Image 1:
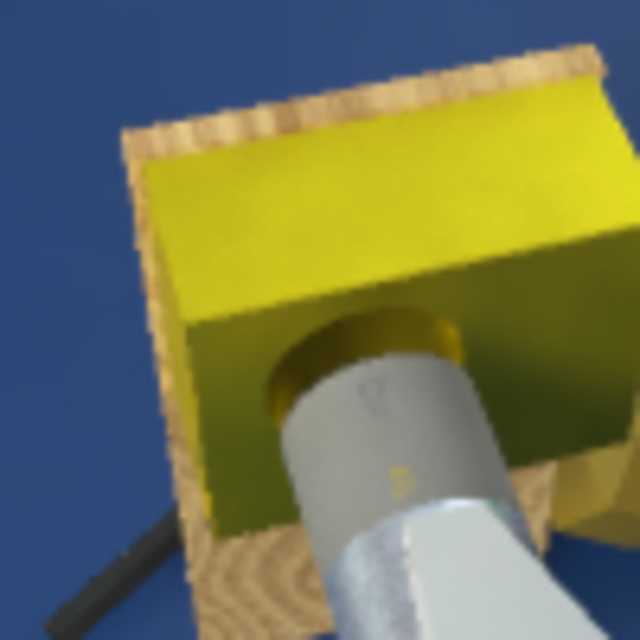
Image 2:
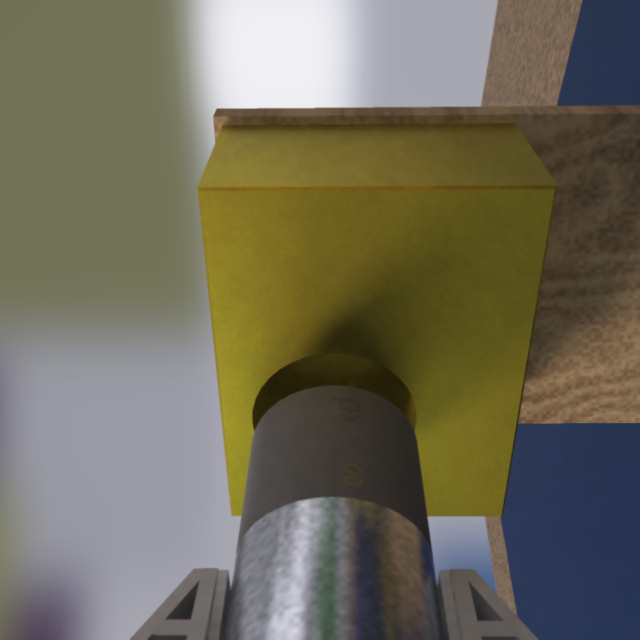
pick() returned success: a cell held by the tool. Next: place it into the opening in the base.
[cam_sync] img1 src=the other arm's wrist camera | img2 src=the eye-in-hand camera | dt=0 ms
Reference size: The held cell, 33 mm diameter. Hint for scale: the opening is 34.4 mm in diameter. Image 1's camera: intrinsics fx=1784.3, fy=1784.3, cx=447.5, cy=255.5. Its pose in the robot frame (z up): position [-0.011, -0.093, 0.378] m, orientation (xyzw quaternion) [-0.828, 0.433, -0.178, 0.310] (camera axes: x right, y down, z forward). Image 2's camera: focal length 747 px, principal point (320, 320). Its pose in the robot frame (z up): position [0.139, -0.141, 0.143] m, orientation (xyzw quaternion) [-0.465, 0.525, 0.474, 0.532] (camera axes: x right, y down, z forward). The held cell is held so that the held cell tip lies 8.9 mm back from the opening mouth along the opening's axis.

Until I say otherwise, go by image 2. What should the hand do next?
It's lined up and straight, so slide it straight in.
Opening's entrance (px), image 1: (365, 377)
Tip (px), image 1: (378, 419)
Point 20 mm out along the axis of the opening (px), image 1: (398, 472)
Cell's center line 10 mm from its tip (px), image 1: (395, 467)
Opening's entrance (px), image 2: (334, 421)
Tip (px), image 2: (334, 450)
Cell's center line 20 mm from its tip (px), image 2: (334, 526)
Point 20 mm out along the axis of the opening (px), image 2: (334, 489)
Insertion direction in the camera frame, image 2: [0.01, -0.53, 0.85]
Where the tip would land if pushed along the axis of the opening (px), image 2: (334, 421)
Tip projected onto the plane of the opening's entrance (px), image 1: (364, 377)
